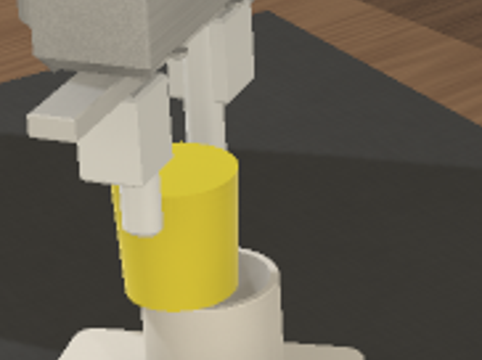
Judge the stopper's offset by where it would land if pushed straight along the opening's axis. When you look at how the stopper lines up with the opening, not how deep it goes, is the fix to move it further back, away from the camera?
Yes
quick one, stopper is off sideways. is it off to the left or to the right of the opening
to the left
